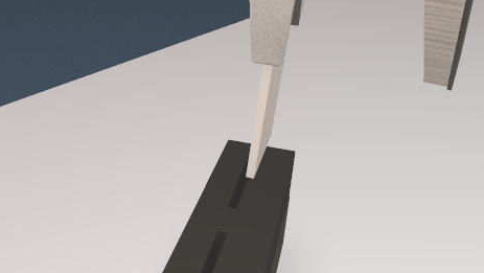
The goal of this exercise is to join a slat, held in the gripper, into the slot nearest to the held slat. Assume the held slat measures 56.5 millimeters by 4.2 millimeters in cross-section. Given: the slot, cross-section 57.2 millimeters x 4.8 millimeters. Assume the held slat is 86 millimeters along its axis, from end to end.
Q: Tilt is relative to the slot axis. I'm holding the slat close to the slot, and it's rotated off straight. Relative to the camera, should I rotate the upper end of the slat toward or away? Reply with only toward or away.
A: toward
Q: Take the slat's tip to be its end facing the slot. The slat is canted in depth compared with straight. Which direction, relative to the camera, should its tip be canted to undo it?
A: Away from the camera
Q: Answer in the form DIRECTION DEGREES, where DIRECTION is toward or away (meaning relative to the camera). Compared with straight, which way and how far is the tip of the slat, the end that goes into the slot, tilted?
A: toward 5
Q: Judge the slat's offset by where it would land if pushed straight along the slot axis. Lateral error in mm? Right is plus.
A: 7.8 mm
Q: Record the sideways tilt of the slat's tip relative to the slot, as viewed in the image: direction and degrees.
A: Left, 3°
